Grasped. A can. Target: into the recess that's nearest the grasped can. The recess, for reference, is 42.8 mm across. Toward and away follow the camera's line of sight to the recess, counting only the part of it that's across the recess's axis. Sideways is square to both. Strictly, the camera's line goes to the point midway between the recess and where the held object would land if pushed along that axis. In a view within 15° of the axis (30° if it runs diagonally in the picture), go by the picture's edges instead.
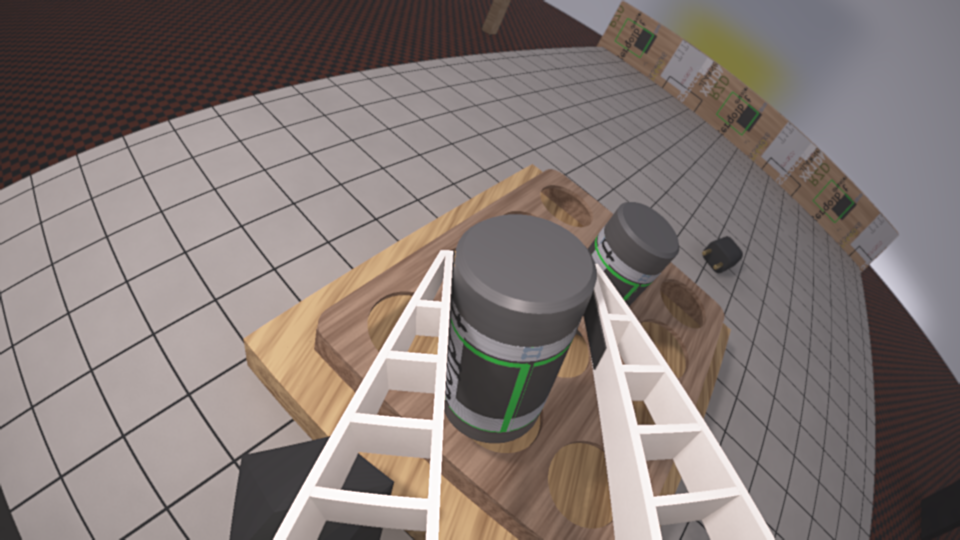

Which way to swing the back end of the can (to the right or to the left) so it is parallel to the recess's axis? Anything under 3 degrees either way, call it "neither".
right
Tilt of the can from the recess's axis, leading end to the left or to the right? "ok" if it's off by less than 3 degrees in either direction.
right
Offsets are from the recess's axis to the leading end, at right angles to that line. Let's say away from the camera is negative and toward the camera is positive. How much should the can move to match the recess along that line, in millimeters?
-9.6 mm
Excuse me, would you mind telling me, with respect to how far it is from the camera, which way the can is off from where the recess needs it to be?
Too near the camera
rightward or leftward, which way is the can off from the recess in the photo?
leftward
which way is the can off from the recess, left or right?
left
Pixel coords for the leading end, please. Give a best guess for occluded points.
x=491, y=400
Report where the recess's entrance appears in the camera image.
x=500, y=408
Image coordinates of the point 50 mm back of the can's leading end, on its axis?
x=511, y=323
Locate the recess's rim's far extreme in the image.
x=526, y=380
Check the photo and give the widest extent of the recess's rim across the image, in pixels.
94 px
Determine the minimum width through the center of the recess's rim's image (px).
79 px
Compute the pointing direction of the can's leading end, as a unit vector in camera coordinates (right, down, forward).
[-0.11, 0.72, 0.68]
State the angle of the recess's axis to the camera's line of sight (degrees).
33 degrees
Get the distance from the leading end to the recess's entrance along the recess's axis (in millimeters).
13.7 mm
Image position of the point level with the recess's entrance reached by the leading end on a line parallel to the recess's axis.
x=479, y=413
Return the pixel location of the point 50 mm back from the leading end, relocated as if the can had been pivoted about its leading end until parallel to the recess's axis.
x=546, y=338
